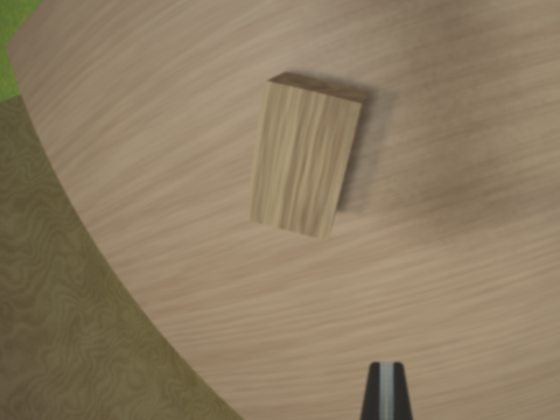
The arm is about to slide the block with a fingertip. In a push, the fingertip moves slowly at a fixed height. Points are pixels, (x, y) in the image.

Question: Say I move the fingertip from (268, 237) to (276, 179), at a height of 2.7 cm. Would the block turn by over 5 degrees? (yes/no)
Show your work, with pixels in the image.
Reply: In the image, it goes mostly up.
The center of mass is at (304, 154).
The push's line passes left of the center of mass.
Pushing up, left of the center of mass, turns it clockwise.
Answer: yes
